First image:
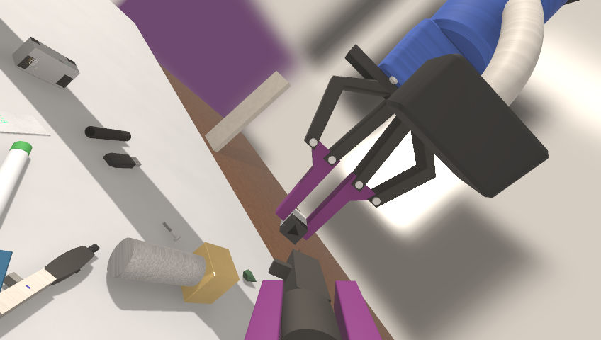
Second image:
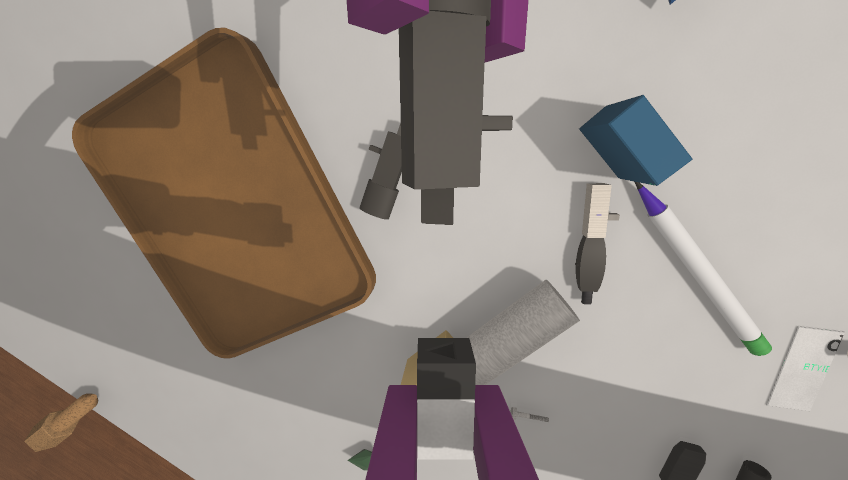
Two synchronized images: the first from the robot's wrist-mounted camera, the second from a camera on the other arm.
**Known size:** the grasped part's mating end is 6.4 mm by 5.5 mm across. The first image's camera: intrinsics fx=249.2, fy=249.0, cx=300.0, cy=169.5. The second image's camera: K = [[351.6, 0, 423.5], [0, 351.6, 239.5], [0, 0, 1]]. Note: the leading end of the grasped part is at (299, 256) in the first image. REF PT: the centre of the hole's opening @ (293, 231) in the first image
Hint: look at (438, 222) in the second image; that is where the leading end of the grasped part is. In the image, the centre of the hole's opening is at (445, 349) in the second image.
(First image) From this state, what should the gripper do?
Swing the grasped part's back end 3° to the left and 3° away from the viewer, pivoting on its tip. Roll it 16° clockwise, as seen from its back end. Shift the grasped part 3 mm to the left and 1 mm away from the viewer. Then guide it straight in.
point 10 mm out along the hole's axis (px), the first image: (293, 239)
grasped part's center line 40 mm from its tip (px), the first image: (309, 317)
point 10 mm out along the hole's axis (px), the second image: (445, 308)
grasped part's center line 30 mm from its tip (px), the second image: (440, 56)
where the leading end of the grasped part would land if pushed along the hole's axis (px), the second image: (437, 355)
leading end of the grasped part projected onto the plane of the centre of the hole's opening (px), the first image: (298, 230)
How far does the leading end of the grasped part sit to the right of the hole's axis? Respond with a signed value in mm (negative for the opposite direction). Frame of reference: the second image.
-2
